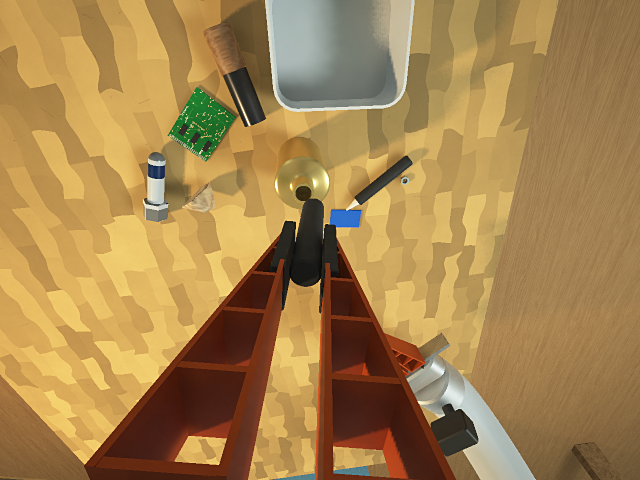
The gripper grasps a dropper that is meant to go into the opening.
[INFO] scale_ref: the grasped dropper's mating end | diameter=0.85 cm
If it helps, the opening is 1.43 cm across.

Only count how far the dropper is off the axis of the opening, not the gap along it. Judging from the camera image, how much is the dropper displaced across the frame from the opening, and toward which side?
7.8 mm toward the right
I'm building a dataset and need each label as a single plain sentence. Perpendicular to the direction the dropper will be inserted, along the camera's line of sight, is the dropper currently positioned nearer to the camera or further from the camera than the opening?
It is positioned nearer to the camera.
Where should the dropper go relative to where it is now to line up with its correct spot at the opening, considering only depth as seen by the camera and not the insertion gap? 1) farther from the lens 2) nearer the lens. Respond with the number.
1
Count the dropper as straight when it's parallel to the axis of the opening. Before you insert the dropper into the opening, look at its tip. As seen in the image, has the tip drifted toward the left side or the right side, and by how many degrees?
The right side, 6 degrees
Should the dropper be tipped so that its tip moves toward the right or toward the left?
Its tip should move toward the left.
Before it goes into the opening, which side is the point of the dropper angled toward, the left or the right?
It's angled toward the right.
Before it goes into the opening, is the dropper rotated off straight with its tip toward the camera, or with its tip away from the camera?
It's rotated with its tip away from the camera.
